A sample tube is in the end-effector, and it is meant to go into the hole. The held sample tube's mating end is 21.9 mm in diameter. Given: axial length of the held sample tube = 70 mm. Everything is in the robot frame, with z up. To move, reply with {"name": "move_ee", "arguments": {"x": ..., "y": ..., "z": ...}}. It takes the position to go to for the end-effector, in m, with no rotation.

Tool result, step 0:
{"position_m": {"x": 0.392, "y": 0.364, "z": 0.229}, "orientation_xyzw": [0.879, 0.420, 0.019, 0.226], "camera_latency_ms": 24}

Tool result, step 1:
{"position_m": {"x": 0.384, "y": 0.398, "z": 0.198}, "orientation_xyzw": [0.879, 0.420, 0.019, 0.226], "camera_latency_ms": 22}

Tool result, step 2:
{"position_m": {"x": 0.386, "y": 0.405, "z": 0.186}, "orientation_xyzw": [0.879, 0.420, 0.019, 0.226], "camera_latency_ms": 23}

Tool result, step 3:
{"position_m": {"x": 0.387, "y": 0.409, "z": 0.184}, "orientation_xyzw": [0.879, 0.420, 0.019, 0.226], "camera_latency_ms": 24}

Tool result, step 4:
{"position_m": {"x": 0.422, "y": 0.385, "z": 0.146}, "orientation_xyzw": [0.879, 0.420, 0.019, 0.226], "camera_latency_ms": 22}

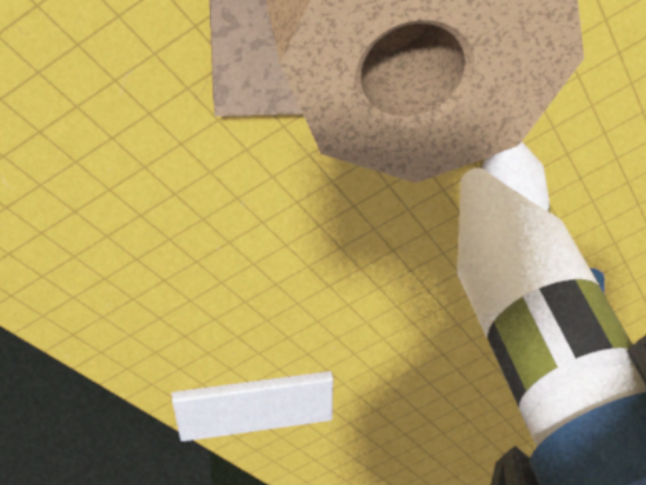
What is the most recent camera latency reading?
22 ms

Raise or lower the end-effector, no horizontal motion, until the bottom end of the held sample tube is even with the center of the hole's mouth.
{"name": "move_ee", "arguments": {"x": 0.422, "y": 0.385, "z": 0.110}}
